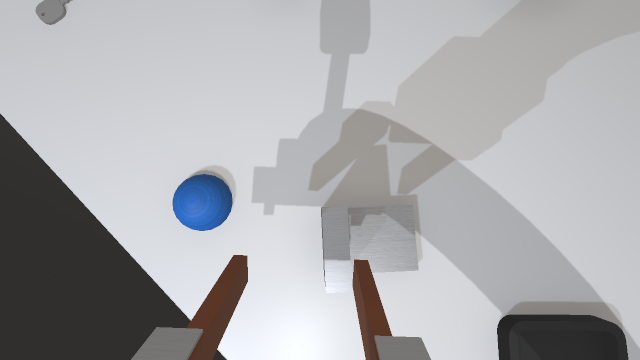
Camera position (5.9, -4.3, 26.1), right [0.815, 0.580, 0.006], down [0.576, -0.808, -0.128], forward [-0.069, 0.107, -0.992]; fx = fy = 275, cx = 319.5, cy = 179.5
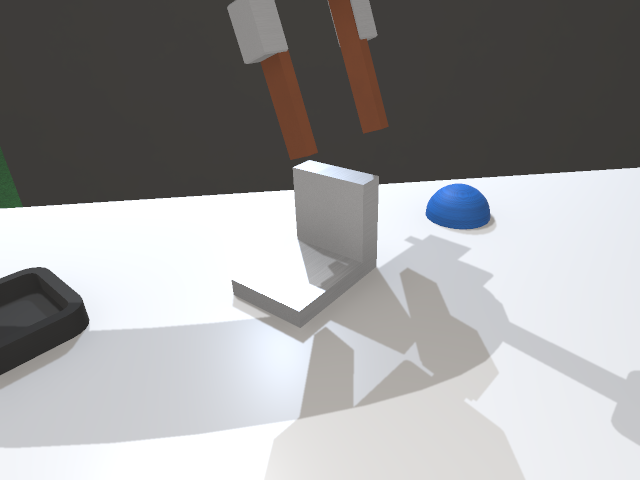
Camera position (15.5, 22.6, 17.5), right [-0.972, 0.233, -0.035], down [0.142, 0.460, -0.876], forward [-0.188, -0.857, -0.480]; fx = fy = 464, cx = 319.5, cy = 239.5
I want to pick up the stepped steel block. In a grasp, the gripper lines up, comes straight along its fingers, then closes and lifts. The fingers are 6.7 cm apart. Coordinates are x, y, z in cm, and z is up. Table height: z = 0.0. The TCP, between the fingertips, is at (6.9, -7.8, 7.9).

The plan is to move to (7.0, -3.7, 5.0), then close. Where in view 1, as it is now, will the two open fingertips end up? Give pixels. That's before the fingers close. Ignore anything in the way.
(291, 216) and (379, 219)

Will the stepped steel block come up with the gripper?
Yes.

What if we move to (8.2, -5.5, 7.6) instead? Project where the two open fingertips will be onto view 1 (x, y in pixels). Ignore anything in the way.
(286, 250) and (388, 254)

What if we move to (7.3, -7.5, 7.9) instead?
(255, 268) and (360, 272)

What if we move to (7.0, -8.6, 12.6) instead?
(214, 302) and (358, 308)

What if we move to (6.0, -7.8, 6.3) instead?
(242, 255) and (338, 259)
